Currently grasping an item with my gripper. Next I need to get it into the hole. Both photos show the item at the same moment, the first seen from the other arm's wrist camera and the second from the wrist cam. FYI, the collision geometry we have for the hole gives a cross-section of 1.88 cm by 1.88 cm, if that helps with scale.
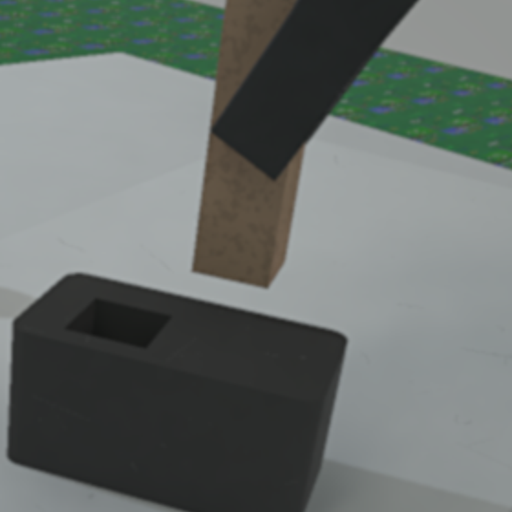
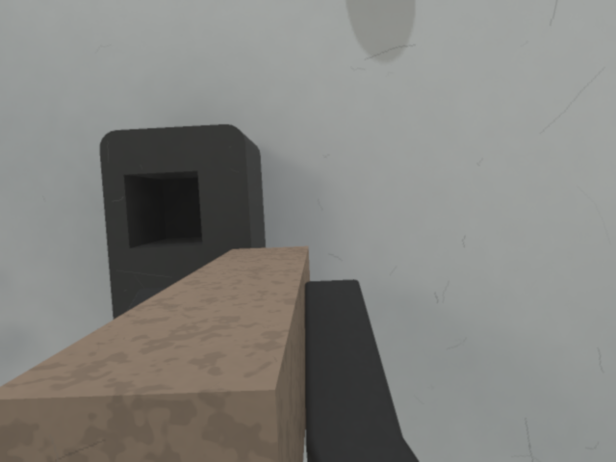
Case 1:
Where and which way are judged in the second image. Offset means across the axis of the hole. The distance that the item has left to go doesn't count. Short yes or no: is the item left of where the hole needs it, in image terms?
No
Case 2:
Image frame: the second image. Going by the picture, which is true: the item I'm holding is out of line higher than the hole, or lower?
lower
